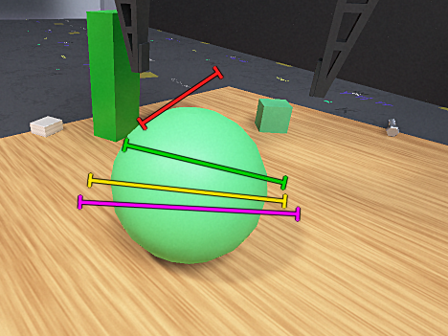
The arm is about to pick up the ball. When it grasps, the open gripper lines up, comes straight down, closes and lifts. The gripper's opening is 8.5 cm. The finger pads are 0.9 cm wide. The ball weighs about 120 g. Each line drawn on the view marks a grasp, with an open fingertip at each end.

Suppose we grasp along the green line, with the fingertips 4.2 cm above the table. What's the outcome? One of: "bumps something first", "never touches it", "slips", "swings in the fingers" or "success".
success
